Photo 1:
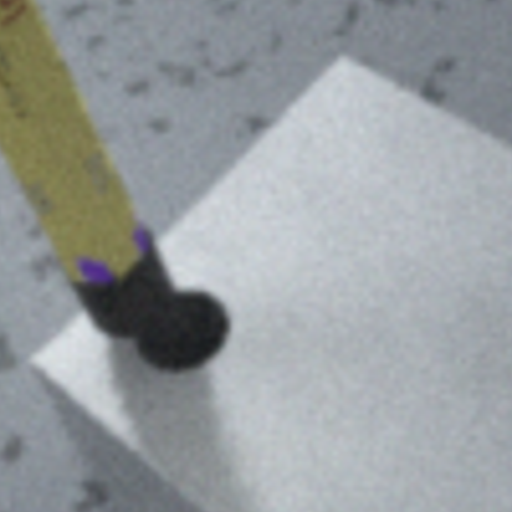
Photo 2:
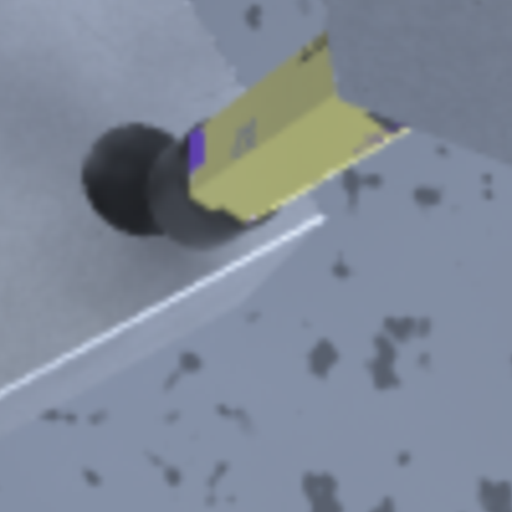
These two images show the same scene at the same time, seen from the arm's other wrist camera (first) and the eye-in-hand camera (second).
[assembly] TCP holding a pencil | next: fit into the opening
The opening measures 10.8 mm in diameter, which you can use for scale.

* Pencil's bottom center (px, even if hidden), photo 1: [134, 306]
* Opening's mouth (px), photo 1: [181, 329]
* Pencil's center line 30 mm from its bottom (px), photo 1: [41, 122]
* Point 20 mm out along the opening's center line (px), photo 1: [147, 227]
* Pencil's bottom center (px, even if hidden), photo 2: [197, 196]
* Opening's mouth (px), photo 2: [141, 179]
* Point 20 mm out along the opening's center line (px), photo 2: [198, 95]
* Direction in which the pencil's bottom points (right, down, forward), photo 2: [-0.41, 0.24, 0.88]
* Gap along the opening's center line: 4 mm
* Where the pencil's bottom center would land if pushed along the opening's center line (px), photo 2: [187, 209]
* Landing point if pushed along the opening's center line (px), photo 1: [140, 322]
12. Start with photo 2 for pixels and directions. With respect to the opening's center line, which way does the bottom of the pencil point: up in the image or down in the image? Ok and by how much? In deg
Up, 6 deg
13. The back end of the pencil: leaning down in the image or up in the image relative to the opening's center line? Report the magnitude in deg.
Down, 6 deg
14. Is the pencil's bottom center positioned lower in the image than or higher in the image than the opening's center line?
Lower
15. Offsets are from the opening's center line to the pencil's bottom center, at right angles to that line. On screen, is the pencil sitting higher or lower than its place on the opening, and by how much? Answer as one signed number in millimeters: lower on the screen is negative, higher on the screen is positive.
-2 mm
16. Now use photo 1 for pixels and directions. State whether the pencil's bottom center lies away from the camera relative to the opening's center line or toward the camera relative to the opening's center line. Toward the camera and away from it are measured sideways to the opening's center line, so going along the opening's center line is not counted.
Away
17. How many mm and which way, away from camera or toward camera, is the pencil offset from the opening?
3 mm away from the camera.
